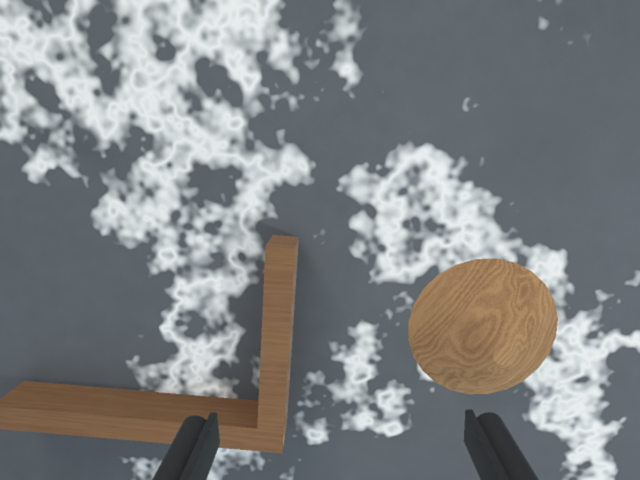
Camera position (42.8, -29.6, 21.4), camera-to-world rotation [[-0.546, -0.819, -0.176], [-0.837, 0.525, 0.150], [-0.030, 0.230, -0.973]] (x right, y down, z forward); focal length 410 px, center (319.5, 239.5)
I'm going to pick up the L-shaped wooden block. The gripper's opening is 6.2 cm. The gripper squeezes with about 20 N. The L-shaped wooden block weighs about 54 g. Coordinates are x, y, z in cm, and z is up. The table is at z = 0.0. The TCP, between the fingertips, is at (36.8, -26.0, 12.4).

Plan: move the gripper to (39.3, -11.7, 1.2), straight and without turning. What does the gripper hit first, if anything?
Nothing

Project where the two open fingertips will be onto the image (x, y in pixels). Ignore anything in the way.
(43, 376) and (152, 374)
